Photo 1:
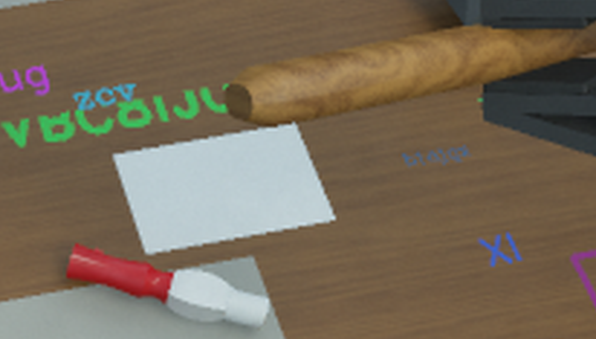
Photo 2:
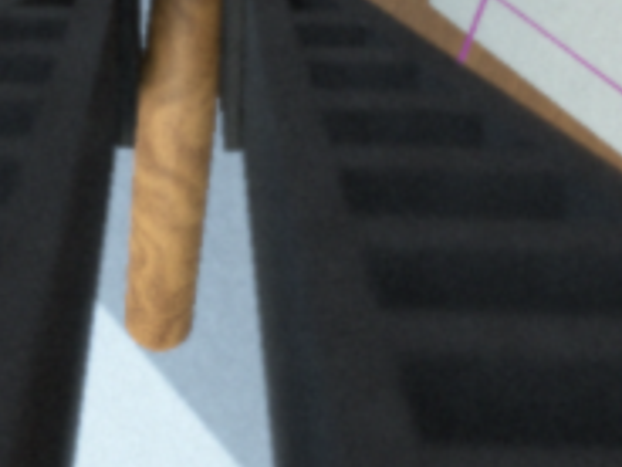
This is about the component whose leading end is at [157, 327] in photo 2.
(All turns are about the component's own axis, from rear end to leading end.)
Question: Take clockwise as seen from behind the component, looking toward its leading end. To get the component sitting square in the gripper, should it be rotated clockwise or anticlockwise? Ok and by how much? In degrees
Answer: 0°
